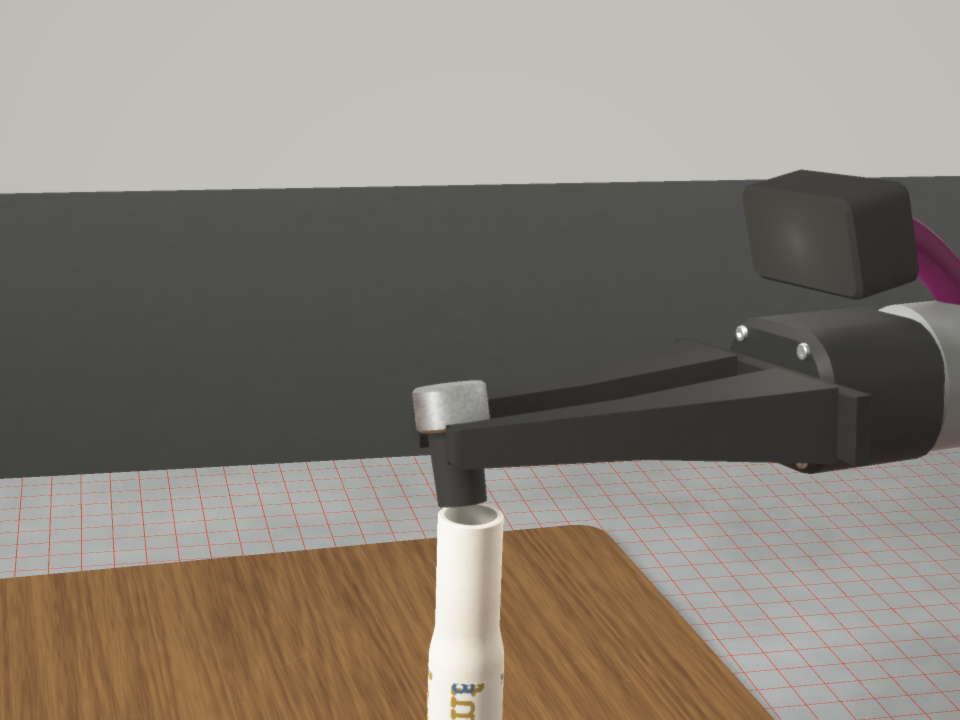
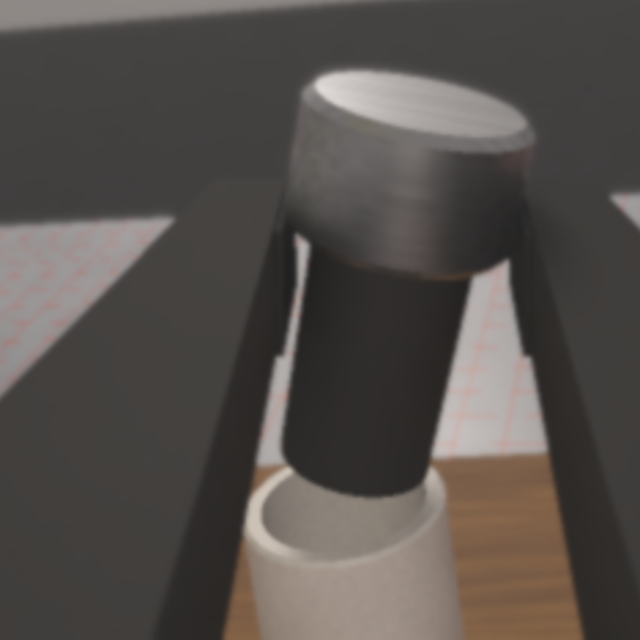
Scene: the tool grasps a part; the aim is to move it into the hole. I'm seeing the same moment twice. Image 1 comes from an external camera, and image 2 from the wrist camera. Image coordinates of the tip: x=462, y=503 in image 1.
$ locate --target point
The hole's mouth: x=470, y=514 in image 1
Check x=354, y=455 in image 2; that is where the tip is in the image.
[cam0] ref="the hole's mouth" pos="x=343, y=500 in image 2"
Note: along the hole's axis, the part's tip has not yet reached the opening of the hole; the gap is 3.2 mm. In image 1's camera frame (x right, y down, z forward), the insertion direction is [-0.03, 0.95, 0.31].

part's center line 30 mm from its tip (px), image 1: x=450, y=399
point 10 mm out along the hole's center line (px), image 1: x=471, y=482
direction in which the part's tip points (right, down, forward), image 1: [0.12, 0.99, 0.04]
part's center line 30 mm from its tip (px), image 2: x=412, y=146
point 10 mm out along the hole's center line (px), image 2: x=329, y=400
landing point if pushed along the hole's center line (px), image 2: x=358, y=486
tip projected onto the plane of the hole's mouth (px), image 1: x=462, y=513
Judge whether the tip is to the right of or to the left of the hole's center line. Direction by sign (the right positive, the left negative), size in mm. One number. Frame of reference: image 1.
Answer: -2.4
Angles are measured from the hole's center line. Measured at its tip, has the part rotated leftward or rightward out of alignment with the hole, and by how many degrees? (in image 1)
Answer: Rightward, 8°
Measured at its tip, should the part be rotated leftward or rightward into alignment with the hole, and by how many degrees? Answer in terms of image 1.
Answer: Leftward, 8°
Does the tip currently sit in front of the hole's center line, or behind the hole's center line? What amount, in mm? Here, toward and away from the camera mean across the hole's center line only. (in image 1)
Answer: behind, 0.4 mm
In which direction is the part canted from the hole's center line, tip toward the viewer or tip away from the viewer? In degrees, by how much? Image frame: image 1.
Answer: toward, 15°
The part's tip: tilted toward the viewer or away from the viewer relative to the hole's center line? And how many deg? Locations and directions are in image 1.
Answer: toward, 15°
